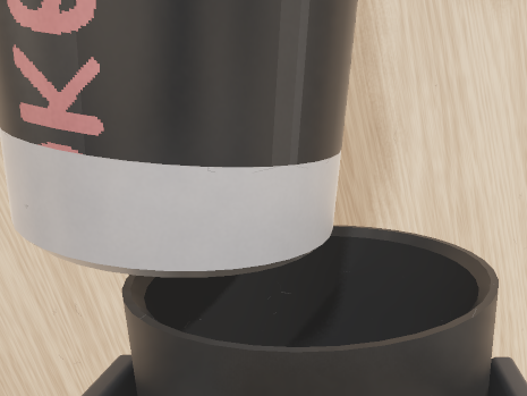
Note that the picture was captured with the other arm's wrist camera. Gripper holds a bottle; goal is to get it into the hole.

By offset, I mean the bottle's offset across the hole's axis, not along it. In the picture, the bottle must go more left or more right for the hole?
More right
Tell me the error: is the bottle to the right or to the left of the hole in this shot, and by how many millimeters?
To the left, 24.8 millimeters
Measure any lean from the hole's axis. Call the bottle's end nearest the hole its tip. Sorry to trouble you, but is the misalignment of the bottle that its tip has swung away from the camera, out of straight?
Yes
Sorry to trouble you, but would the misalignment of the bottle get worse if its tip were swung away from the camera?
Yes
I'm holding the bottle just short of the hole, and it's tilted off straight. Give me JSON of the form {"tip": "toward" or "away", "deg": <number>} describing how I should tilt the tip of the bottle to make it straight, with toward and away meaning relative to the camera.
{"tip": "toward", "deg": 5}
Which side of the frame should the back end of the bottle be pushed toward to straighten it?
Left
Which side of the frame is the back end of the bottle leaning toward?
Right
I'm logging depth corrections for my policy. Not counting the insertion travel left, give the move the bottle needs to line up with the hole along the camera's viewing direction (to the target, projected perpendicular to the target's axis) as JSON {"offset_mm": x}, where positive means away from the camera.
{"offset_mm": -12.0}
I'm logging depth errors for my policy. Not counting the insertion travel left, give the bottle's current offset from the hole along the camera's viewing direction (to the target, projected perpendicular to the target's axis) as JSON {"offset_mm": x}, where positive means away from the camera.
{"offset_mm": 12.0}
